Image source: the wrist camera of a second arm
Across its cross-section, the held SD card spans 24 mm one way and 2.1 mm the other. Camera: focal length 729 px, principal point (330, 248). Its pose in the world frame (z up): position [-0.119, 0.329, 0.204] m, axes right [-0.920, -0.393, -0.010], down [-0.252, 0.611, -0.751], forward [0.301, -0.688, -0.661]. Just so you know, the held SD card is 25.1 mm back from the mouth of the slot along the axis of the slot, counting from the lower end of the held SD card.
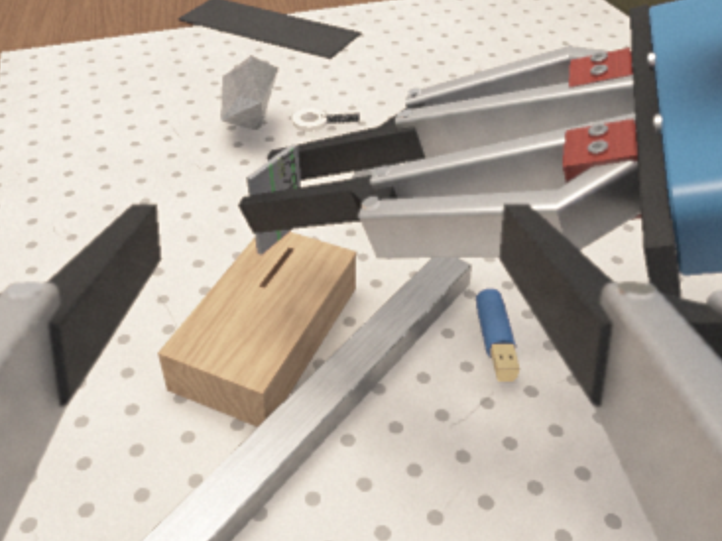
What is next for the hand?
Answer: Swing the held SD card's tail end 2.4° to the near side, pivoting on its leading end. Roll it 11.0° counterclockwise, as seen from its tail end. Shift the held SD card 2.4 mm left and 11.4 mm to the far side. Then push it straight in.
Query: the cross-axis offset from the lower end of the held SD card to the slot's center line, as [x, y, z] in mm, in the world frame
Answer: [7.6, -8.9, 0.0]
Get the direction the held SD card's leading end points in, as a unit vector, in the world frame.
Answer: [-0.05, 0.02, -1.00]
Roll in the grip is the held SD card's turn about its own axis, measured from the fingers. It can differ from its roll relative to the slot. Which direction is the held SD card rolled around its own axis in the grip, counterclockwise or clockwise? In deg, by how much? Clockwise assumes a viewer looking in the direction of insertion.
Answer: 20.4° clockwise
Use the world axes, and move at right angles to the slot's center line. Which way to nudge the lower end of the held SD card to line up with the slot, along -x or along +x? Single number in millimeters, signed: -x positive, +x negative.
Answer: -7.6
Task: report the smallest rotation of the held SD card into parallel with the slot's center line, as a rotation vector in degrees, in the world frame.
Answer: [-1, -3, 0]
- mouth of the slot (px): (277, 267)
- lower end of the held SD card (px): (281, 236)
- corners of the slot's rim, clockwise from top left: (288, 247), (295, 249), (265, 288), (258, 286)
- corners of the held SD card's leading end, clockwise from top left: (257, 253), (299, 218), (304, 220), (261, 255)
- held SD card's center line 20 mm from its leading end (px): (275, 190)
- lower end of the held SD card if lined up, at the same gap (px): (273, 217)
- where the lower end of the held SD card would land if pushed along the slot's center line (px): (284, 287)
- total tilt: 3.1°
